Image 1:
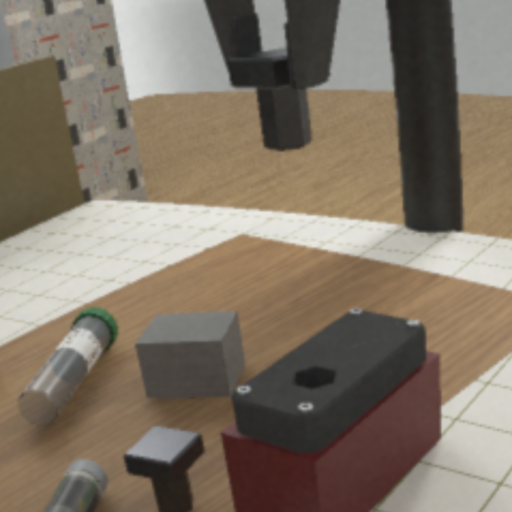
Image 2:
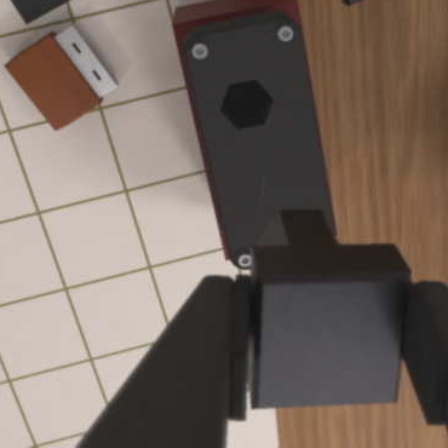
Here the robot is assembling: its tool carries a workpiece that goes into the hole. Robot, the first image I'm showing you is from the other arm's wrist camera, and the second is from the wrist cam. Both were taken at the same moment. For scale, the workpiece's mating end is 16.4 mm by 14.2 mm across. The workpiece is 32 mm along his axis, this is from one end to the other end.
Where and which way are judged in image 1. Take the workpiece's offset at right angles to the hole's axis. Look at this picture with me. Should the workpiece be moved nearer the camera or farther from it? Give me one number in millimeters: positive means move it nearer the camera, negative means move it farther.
+4.3 mm
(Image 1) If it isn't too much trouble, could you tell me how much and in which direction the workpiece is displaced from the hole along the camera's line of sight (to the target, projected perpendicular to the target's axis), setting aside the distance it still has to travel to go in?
4.3 mm away from the camera
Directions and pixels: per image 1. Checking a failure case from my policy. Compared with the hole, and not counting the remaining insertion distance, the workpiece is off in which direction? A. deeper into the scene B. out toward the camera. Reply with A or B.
A
